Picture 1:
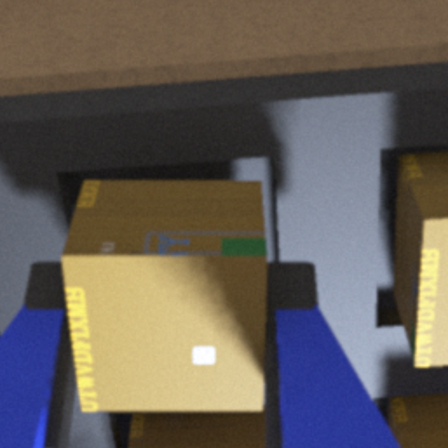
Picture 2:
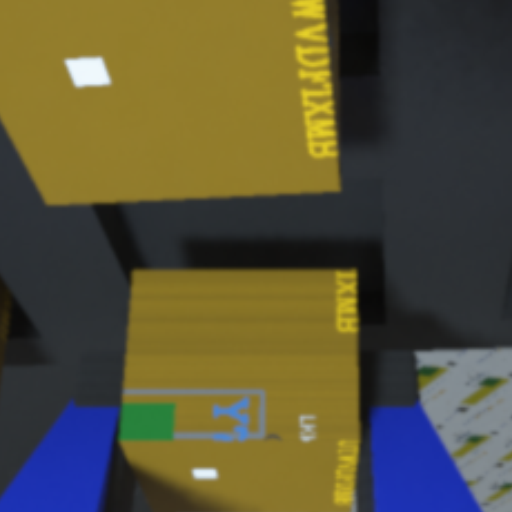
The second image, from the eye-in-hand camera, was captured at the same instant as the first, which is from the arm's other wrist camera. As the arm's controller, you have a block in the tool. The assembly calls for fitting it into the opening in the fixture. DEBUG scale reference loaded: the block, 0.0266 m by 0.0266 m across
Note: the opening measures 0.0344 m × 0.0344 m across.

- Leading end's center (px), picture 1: (176, 256)
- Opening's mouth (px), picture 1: (177, 258)
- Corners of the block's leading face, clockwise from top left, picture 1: (84, 180), (261, 180), (258, 324), (99, 324)
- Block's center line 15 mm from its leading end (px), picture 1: (171, 309)
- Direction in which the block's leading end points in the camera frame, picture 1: [0.00, -0.58, 0.81]
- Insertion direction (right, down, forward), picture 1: [0.00, -0.58, 0.81]
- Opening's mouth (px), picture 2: (252, 265)
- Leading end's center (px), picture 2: (250, 324)
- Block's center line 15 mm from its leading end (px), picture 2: (247, 429)
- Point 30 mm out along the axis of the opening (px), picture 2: (246, 482)
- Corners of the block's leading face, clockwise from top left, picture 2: (133, 270), (355, 270), (348, 369), (163, 369)
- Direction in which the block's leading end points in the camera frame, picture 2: [0.00, -0.92, 0.40]
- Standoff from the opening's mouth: 6.4 mm
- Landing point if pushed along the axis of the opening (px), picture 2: (251, 282)
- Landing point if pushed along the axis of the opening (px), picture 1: (178, 236)
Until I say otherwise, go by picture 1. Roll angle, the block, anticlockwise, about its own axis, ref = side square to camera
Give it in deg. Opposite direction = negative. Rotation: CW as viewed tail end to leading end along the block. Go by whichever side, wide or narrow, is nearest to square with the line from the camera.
+6.6
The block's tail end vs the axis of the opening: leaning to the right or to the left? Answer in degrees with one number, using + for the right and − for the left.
0.0
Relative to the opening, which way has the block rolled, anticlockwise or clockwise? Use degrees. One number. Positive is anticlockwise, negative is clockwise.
-4.5
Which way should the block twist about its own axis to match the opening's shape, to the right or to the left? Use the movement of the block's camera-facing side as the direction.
Left
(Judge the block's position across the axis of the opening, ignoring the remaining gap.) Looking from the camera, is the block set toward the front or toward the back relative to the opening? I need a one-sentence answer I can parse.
It is set toward the front.
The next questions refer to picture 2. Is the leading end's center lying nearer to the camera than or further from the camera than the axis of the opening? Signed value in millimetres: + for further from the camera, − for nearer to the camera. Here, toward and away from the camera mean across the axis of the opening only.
+4.2
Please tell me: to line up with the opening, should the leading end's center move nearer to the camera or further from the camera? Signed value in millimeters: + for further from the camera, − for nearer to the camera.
-4.2
